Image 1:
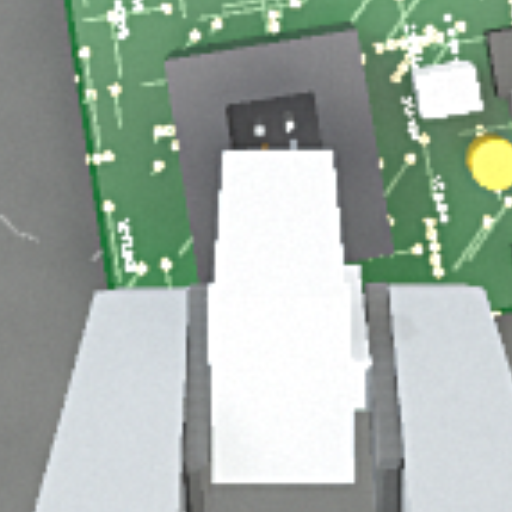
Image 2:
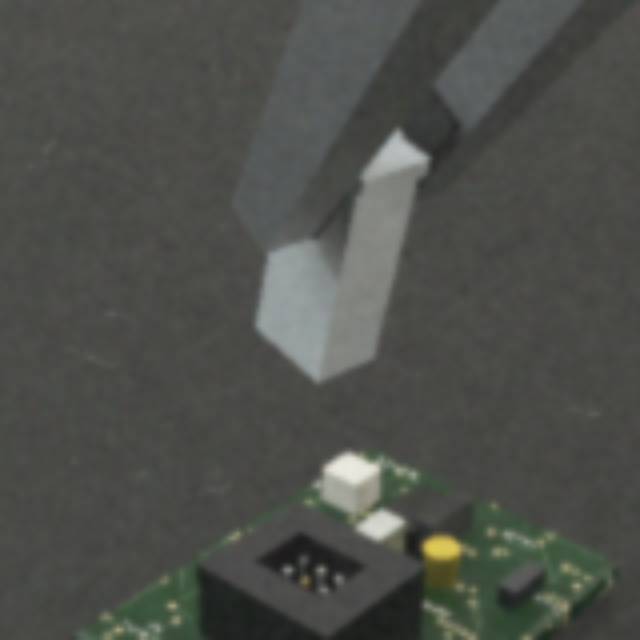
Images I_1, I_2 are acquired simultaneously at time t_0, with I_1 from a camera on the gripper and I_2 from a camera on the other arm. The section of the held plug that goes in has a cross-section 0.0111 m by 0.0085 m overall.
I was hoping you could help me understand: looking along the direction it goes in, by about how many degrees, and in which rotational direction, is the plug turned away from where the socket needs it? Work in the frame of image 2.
8° clockwise

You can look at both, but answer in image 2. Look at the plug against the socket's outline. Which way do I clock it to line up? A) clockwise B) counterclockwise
B

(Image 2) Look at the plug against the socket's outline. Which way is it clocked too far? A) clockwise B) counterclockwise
A

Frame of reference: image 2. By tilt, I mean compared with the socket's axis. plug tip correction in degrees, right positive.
9

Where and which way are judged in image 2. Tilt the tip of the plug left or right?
Right

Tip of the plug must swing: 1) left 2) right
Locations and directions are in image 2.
2

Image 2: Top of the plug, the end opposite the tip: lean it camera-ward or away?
Away

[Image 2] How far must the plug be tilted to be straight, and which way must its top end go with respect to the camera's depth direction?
10 degrees, top end away from the camera

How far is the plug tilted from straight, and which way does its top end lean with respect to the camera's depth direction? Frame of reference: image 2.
10 degrees, top end toward the camera
